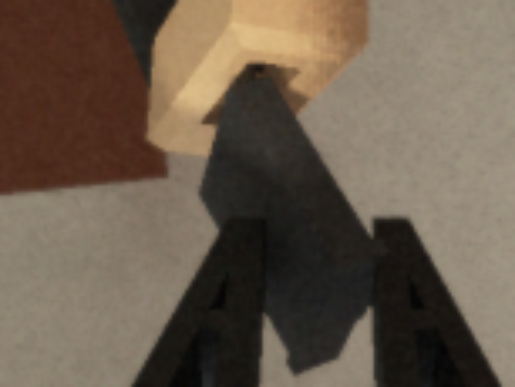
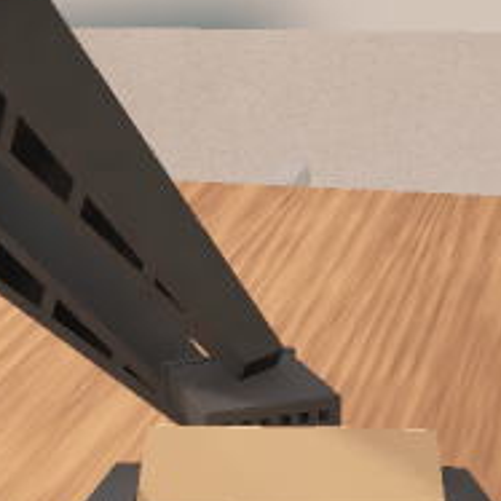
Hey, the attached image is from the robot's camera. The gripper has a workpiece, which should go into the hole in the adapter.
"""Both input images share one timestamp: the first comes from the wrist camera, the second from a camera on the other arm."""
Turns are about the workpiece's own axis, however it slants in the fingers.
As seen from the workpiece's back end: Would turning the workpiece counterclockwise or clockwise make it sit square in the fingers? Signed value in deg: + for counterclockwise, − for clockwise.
14

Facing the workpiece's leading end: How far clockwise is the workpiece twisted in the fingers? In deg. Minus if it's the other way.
-14

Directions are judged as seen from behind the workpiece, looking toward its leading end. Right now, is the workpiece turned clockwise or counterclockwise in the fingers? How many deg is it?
Clockwise, 14°
